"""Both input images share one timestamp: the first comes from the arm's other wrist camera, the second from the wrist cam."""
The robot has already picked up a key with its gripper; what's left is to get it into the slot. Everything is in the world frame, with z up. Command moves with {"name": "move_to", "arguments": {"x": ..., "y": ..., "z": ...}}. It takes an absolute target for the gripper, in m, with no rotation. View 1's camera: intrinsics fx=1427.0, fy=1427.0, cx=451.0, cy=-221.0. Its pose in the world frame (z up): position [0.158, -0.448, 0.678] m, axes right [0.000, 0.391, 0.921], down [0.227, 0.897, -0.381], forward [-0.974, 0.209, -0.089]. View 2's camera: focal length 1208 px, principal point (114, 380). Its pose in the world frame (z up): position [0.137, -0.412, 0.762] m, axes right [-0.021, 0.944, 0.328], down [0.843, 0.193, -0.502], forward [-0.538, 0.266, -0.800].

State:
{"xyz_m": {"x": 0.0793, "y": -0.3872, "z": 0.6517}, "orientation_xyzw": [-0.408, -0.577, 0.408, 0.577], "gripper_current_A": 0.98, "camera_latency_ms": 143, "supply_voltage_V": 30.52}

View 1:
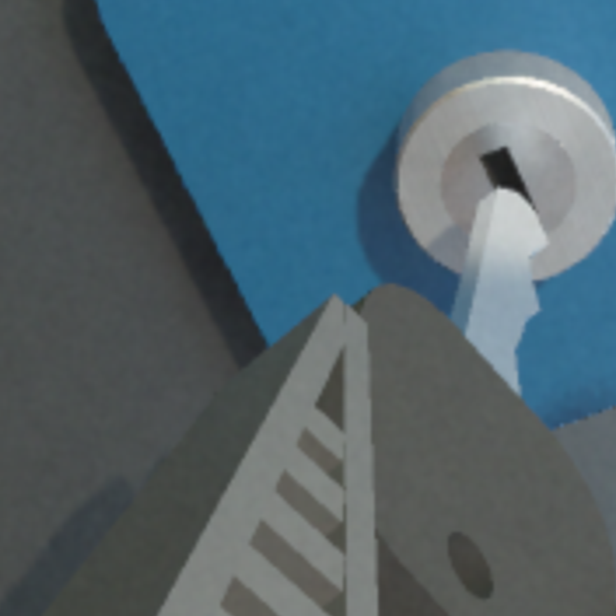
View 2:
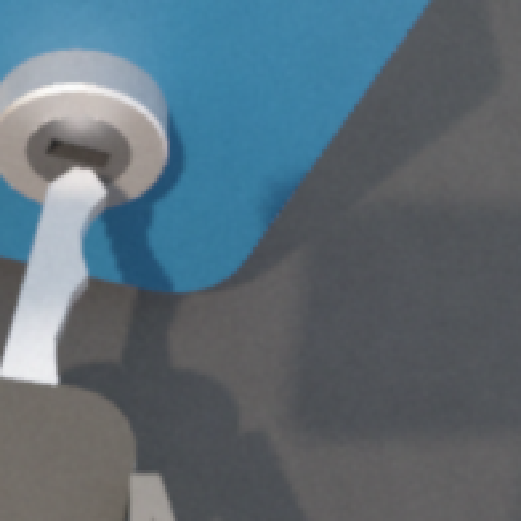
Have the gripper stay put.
{"name": "move_to", "arguments": {"x": 0.0793, "y": -0.3872, "z": 0.6517}}
